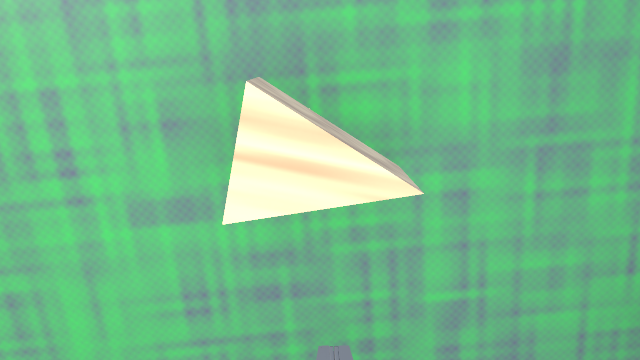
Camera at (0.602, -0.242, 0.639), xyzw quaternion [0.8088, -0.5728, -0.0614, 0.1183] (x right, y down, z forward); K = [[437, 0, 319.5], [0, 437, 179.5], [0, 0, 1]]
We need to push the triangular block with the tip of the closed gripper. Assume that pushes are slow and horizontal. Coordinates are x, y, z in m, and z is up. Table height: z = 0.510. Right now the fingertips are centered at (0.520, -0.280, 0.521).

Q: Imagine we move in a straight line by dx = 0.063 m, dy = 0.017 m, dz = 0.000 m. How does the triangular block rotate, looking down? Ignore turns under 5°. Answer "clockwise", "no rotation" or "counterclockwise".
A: counterclockwise
